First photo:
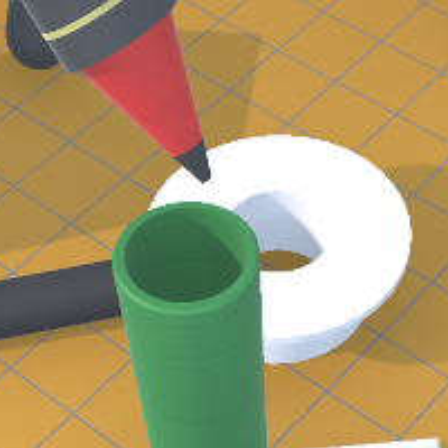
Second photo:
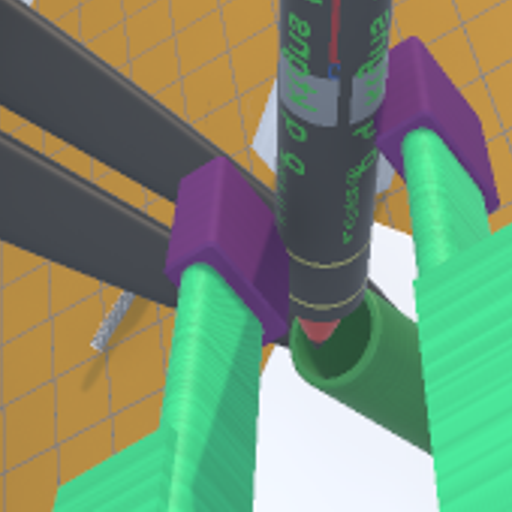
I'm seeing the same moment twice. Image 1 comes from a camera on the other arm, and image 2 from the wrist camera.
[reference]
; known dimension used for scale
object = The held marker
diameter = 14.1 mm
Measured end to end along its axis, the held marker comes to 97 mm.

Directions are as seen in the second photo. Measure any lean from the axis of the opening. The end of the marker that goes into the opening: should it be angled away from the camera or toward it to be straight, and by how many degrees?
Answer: Toward the camera, 22°
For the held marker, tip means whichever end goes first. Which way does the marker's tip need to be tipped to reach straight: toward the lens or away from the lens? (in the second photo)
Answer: Toward the lens, by 22°.
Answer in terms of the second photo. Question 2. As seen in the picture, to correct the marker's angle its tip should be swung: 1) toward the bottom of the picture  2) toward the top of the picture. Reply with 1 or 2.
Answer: 2
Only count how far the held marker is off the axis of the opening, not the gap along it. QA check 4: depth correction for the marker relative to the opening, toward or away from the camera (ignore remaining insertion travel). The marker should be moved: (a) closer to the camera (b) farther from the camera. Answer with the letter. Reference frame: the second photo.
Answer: b
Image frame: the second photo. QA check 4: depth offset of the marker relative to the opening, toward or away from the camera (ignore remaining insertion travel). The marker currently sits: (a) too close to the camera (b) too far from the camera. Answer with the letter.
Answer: a
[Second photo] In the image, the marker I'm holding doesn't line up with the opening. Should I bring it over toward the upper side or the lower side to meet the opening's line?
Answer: upper
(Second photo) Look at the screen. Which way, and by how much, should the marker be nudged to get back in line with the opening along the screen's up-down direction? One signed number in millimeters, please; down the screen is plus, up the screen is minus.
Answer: -3 mm
